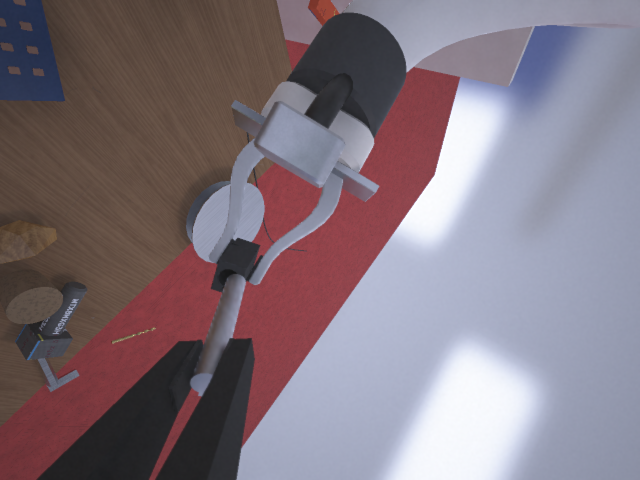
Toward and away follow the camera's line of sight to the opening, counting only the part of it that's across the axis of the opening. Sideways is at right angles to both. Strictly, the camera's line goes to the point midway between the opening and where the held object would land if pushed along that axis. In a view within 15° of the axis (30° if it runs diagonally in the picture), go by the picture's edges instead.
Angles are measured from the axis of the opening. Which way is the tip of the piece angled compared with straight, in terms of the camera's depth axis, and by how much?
Toward the camera, 4°

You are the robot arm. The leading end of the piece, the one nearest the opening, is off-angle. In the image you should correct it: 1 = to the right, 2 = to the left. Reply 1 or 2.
1

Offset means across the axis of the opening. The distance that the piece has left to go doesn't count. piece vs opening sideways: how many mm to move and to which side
4.4 mm, left
